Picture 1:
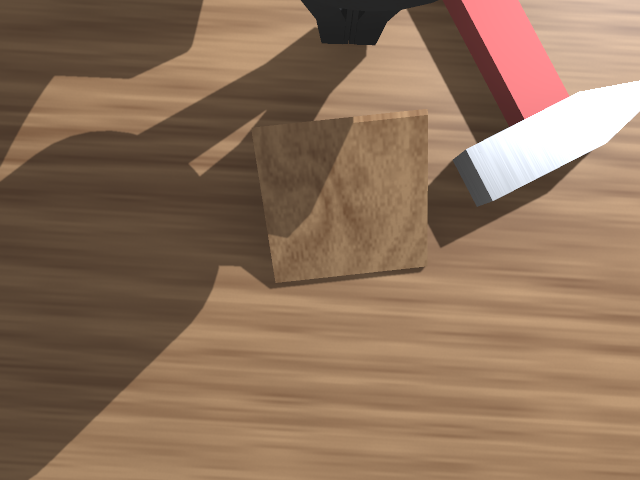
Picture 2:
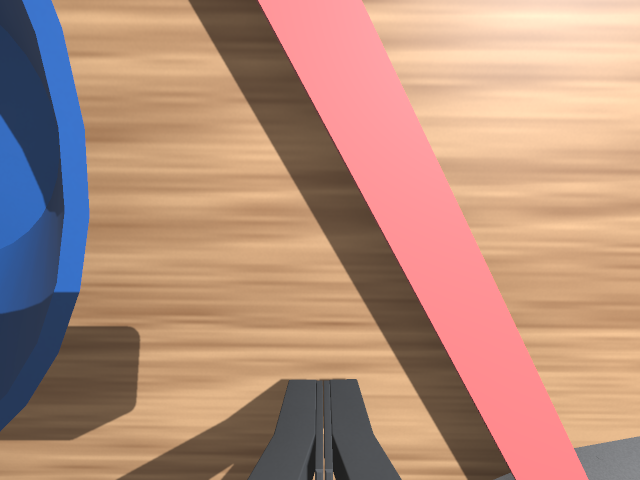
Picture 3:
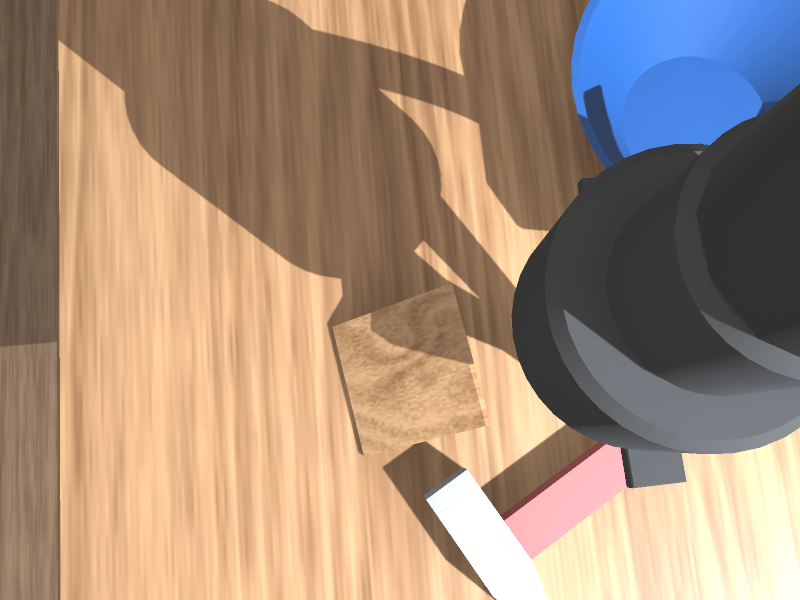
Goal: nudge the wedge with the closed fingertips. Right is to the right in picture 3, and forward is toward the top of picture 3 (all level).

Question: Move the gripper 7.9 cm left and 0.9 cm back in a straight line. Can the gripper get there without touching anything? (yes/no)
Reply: no
